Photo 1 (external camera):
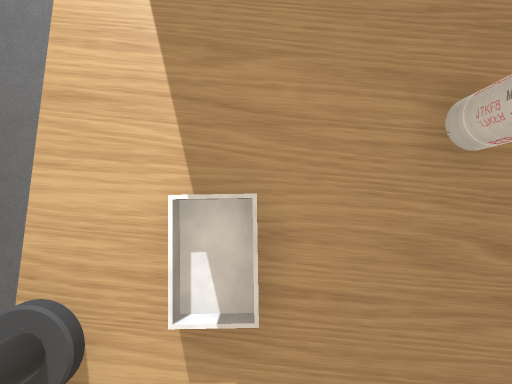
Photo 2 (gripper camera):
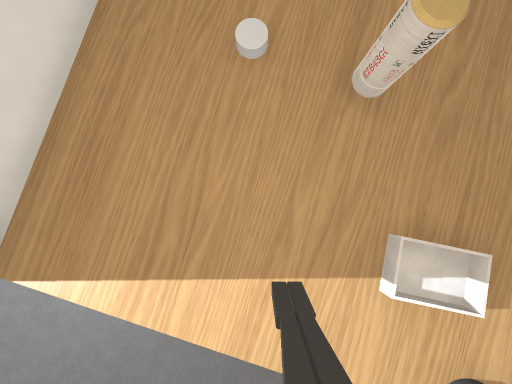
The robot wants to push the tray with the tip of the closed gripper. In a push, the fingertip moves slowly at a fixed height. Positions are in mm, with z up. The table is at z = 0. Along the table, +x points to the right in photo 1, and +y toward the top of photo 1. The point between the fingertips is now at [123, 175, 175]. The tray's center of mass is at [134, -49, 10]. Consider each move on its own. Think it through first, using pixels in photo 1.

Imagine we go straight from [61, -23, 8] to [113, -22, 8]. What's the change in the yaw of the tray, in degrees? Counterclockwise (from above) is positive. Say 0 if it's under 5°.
Center of mass: [215, 257]
Path: [141, 229] to [194, 228]
Looking along the push, its line passes 28 mm left of the center of mass.
Pushing on the left turns it clockwise.
Answer: -13

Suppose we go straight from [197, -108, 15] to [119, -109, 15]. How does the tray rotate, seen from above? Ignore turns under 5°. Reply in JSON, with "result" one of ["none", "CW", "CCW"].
Center of mass: [215, 257]
Path: [282, 321] to [199, 322]
Looking along the push, its line passes 60 mm left of the center of mass.
Pushing on the left turns it clockwise.
Answer: {"result": "CW"}

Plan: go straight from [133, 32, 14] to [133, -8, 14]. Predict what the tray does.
Center of mass: [215, 257]
Path: [214, 172] to [214, 214]
The line of the push goes through the center of mass.
That leaves almost no lever to turn it.
Answer: It slides along with almost no turn.

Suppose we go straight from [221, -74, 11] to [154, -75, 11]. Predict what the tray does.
Center of mass: [215, 257]
Path: [306, 284] to [236, 285]
Looking along the push, its line passes 27 mm left of the center of mass.
Pushing on the left turns it clockwise.
Answer: It slides, and turns clockwise by about 15° (seen from above).

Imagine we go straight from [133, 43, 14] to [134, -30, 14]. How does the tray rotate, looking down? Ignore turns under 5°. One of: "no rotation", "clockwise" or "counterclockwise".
Center of mass: [215, 257]
Path: [214, 161] to [215, 237]
The line of the push goes through the center of mass.
That leaves almost no lever to turn it.
Answer: no rotation

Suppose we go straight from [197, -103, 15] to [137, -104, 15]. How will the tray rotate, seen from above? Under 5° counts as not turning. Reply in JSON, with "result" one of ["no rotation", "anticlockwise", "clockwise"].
Center of mass: [215, 257]
Path: [282, 316] to [218, 317]
Looking along the push, its line passes 55 mm left of the center of mass.
Pushing on the left turns it clockwise.
Answer: {"result": "clockwise"}
